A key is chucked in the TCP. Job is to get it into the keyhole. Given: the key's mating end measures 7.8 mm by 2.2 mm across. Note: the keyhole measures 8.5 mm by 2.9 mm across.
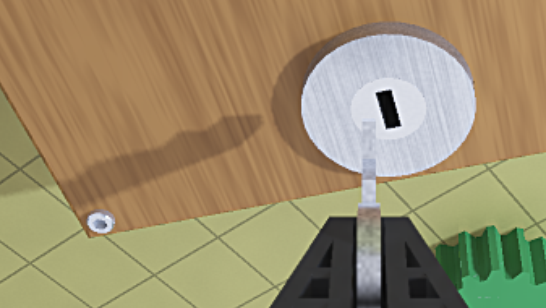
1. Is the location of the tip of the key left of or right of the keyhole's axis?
Left
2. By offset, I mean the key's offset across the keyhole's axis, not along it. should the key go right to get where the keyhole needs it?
yes
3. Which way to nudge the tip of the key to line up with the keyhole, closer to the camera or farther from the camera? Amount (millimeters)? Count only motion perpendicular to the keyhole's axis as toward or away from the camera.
Farther, 5 mm
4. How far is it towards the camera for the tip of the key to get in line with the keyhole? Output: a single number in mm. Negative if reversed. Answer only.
-5
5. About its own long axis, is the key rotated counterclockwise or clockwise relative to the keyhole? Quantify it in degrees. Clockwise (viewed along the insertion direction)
Clockwise, 14 deg
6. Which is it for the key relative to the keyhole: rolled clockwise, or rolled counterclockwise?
Clockwise
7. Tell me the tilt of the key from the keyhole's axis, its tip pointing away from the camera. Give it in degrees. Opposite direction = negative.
0
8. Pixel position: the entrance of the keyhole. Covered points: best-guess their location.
(388, 109)
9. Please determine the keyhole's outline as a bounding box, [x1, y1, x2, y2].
[375, 89, 401, 129]
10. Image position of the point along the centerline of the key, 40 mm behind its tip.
(369, 291)
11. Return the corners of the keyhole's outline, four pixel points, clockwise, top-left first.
(375, 92), (391, 89), (401, 126), (386, 129)
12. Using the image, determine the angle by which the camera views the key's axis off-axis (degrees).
37 deg
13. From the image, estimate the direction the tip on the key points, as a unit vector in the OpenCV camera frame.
[-0.02, -0.70, 0.71]
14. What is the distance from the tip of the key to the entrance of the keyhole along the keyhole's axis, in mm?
10 mm
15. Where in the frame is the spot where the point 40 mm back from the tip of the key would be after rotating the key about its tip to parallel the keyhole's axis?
(369, 291)
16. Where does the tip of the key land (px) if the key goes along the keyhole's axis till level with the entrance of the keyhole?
(368, 89)
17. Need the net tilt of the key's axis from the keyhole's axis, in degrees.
0 deg
